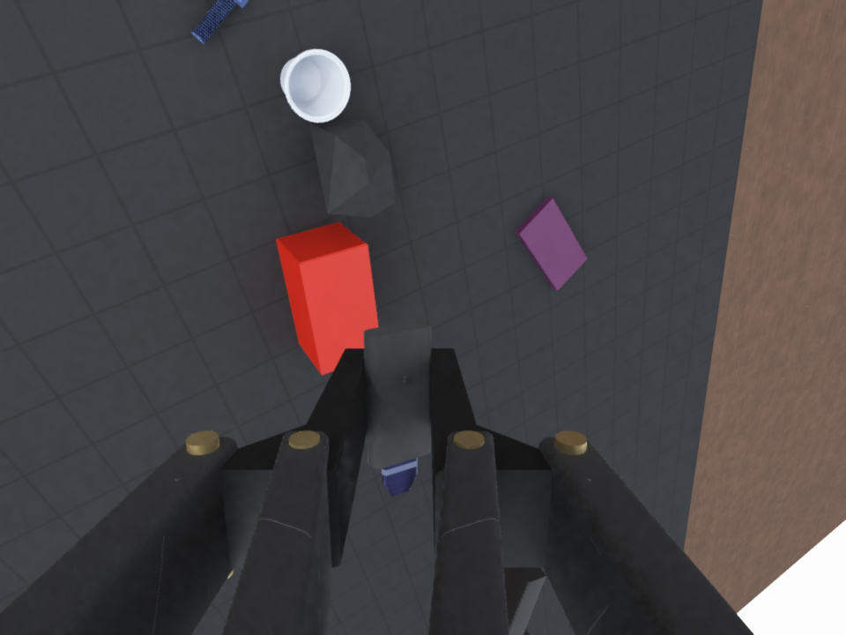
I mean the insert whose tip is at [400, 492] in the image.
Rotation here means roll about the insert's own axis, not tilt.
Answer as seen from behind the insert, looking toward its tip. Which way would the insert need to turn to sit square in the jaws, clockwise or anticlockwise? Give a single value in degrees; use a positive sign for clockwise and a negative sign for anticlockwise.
30

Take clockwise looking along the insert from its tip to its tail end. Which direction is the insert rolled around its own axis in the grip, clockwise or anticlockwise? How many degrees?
clockwise, 30 deg
